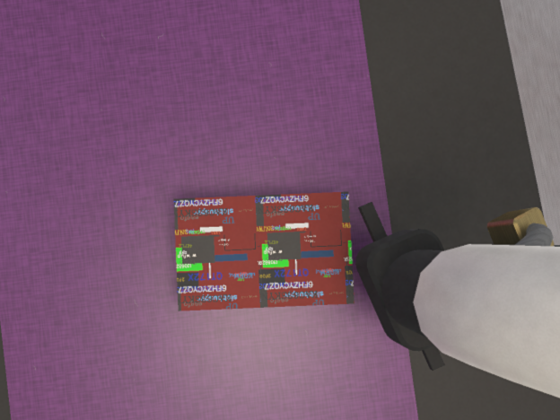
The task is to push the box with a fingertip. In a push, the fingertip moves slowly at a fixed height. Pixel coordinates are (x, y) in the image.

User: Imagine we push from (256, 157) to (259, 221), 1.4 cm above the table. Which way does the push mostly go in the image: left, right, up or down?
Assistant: down

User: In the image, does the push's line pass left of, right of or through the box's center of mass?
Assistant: Through it

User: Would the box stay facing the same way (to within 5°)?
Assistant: Yes
